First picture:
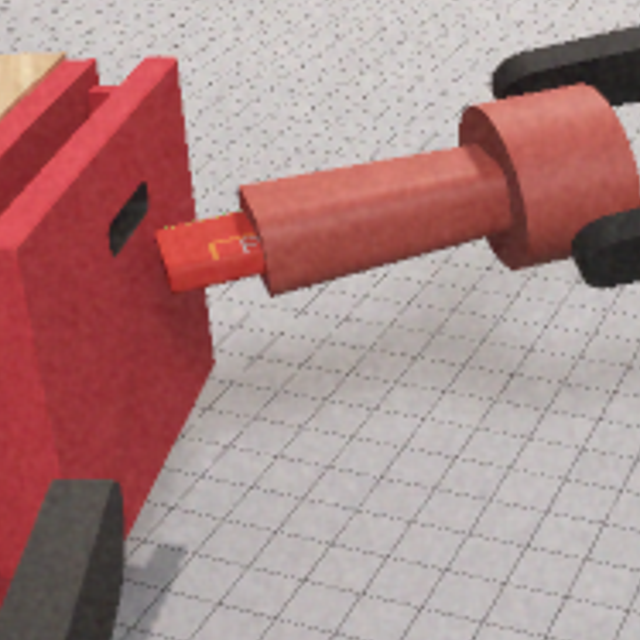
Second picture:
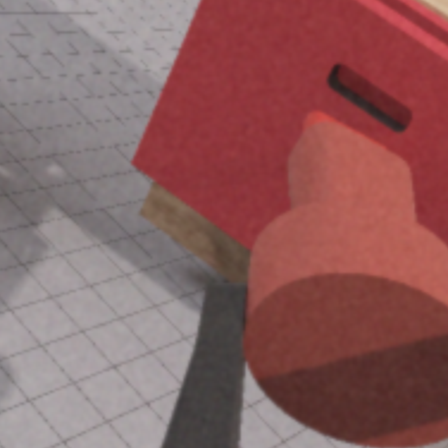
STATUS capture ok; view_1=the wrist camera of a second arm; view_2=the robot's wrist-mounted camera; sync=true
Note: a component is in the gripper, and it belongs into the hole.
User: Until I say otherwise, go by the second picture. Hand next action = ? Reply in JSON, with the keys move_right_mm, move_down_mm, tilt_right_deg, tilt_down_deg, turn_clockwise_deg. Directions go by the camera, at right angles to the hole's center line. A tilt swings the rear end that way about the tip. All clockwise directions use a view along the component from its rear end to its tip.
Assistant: {"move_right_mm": 2.6, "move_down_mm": -6.5, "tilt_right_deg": -24, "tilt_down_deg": -8, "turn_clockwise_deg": -3}
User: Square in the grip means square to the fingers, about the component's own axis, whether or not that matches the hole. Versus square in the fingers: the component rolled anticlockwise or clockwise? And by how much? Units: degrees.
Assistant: clockwise, 28 deg
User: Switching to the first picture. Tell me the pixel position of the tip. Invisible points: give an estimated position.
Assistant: (163, 262)
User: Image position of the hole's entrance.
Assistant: (129, 218)
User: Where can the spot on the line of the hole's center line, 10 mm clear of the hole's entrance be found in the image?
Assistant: (201, 218)
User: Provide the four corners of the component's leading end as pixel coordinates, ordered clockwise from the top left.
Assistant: (153, 229), (166, 268), (173, 297), (159, 257)
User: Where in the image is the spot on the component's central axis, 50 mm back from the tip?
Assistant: (515, 182)
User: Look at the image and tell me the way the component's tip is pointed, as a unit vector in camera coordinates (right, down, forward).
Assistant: [-0.96, 0.24, -0.13]
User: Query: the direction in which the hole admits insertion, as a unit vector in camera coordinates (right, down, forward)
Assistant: [-0.98, -0.05, 0.19]
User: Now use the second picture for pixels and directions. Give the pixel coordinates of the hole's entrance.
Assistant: (369, 98)
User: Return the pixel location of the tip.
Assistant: (346, 139)
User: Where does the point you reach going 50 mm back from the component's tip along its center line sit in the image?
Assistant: (362, 302)
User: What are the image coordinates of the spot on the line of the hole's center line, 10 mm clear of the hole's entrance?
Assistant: (347, 111)
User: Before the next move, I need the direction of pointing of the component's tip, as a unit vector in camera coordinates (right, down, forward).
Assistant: [0.01, -0.53, 0.85]
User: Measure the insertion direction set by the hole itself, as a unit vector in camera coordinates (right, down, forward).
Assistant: [0.42, -0.37, 0.83]
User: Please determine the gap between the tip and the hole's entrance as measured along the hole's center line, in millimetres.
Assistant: 3.6 mm
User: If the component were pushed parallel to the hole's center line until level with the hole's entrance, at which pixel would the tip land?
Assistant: (353, 134)
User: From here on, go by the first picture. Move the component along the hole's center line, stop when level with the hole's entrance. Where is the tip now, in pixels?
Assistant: (138, 262)
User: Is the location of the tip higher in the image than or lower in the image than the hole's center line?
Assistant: lower
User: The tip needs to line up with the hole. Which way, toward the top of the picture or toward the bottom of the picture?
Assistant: up
